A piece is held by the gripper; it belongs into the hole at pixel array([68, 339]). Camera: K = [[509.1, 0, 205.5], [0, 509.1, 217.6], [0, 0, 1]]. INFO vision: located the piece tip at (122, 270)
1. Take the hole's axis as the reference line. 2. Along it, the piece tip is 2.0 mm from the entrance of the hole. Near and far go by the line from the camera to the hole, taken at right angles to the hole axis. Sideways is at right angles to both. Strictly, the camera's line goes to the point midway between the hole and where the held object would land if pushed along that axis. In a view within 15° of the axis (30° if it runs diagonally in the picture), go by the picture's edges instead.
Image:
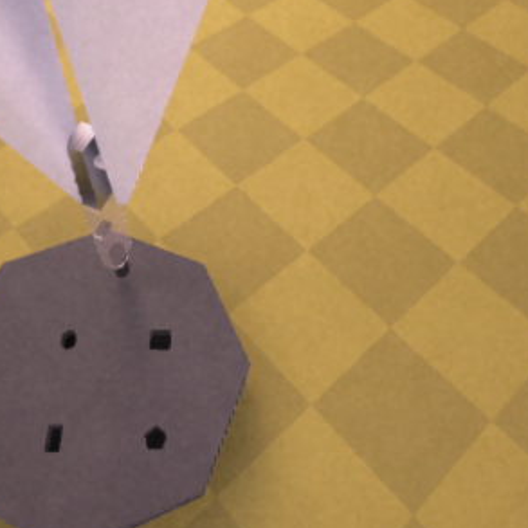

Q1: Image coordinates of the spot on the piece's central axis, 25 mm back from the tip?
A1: (111, 234)
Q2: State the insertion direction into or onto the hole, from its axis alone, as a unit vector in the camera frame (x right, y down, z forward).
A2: [-0.01, 0.55, 0.84]
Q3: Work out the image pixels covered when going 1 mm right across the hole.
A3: 3.3
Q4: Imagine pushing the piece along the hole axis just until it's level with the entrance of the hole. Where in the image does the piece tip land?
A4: (123, 273)
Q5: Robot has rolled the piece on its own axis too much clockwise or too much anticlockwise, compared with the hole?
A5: clockwise
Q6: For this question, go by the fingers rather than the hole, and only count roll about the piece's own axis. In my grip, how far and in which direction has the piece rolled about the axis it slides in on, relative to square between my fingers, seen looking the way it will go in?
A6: 23.8° clockwise
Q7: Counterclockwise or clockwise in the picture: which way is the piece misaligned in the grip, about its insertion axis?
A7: clockwise
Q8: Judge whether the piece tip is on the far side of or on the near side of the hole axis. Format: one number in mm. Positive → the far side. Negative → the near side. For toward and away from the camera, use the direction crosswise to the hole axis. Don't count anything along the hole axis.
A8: 14.1
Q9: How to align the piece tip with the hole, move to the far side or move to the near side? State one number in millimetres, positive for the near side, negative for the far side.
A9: 14.1
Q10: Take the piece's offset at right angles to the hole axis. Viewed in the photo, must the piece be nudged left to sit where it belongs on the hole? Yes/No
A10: Yes
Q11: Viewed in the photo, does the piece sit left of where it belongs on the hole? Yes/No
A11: No
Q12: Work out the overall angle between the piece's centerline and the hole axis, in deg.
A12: 0.9 deg
